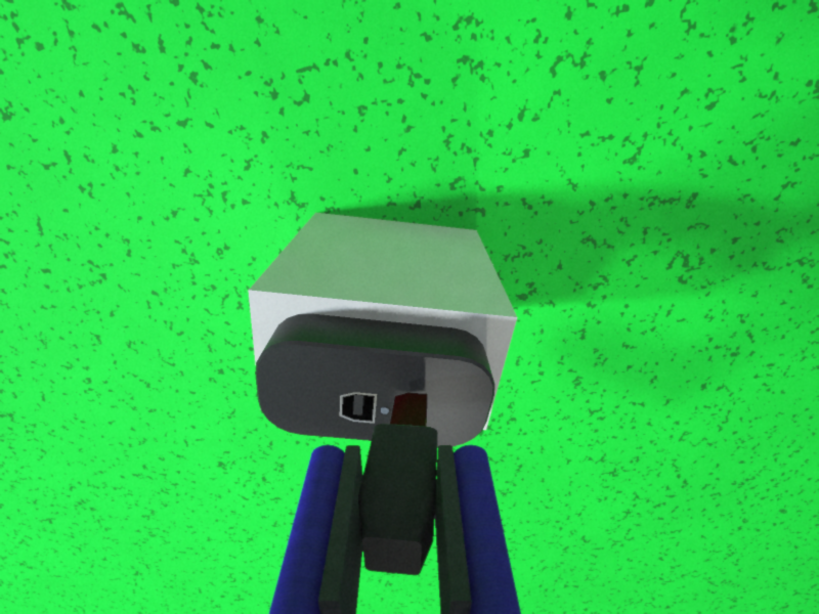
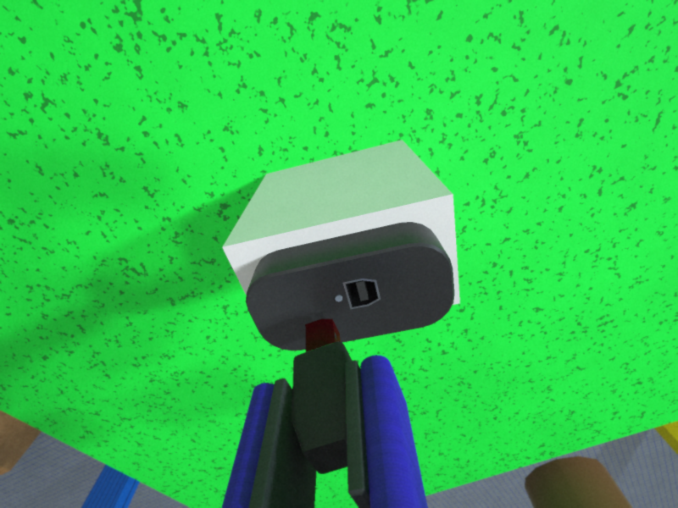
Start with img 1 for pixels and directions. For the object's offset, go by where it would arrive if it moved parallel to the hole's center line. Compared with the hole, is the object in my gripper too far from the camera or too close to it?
It's too close to the camera.

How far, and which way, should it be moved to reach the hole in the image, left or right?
13 mm left

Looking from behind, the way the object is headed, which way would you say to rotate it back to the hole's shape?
Clockwise.

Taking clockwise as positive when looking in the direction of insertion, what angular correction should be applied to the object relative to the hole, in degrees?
6°

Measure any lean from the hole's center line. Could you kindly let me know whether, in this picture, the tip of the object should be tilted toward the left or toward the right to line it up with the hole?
The tip should be tilted toward the left.

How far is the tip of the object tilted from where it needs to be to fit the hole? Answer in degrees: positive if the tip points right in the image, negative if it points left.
+5°
